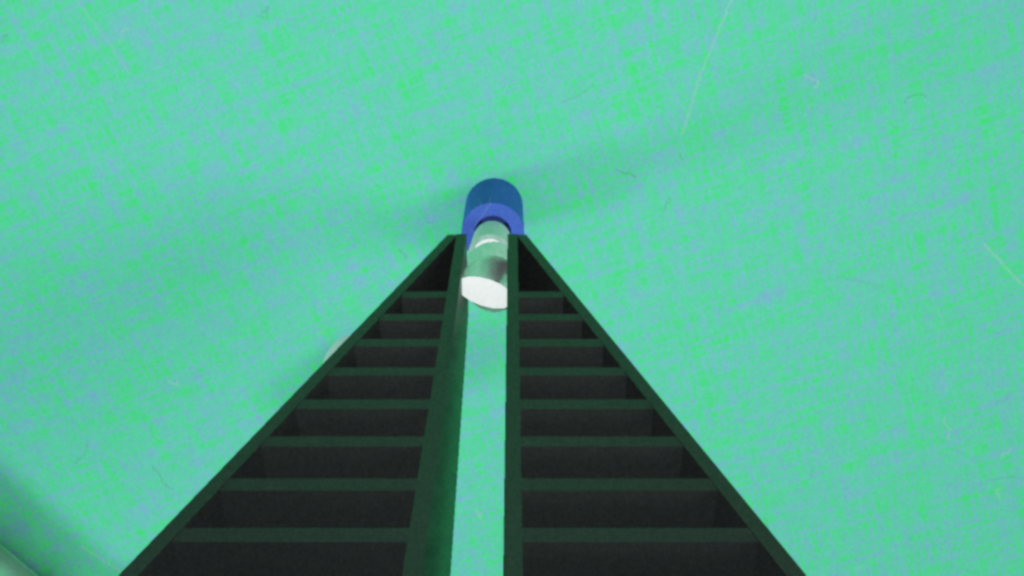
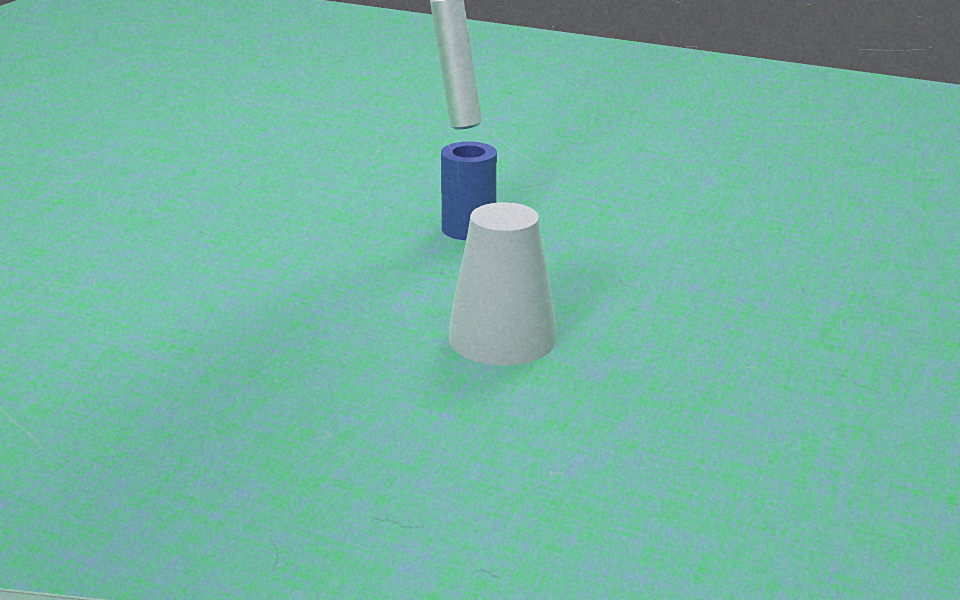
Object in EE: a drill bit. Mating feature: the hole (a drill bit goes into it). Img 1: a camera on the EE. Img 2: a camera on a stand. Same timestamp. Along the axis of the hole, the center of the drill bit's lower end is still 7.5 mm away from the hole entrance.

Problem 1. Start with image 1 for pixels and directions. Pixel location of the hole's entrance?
(492, 233)
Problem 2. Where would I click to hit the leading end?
(492, 239)
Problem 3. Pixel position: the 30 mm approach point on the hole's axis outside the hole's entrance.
(490, 275)
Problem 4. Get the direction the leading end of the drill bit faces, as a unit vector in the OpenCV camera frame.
[-0.01, -0.16, 0.99]
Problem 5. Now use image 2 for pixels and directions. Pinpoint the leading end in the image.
(466, 126)
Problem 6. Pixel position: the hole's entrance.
(468, 151)
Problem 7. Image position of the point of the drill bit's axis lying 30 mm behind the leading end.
(450, 22)
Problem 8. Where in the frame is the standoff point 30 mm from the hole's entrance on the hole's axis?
(468, 51)
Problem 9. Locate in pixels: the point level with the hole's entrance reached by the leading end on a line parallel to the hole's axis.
(466, 150)
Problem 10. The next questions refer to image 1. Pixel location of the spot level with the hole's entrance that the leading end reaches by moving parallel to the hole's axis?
(492, 229)
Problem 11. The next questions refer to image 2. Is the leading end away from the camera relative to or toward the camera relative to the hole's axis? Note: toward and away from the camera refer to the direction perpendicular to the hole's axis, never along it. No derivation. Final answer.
away
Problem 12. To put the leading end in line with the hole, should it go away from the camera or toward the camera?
toward
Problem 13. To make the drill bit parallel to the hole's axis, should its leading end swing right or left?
left
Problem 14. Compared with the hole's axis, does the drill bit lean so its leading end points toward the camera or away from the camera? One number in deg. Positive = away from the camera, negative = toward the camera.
-10
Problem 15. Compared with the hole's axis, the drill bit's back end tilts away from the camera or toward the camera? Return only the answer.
away
